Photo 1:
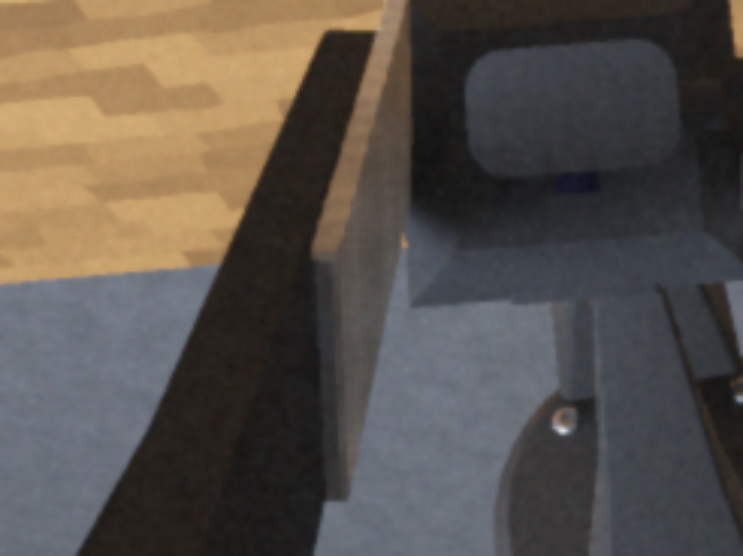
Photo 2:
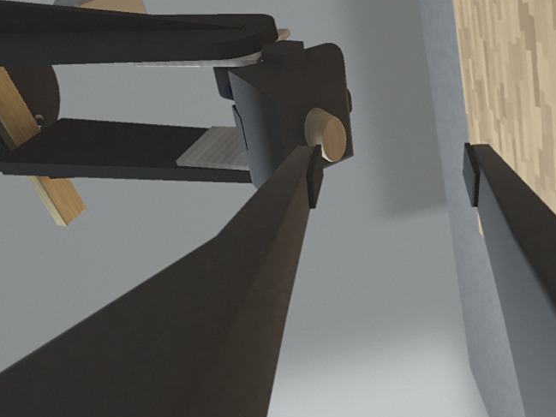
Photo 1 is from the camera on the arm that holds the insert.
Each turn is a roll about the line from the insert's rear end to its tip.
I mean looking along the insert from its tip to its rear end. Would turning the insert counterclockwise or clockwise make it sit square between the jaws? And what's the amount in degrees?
Counterclockwise, 6 degrees

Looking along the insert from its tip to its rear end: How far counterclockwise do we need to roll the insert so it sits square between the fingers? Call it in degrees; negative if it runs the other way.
6

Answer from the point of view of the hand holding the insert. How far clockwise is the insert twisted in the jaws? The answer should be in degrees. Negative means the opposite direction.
-6
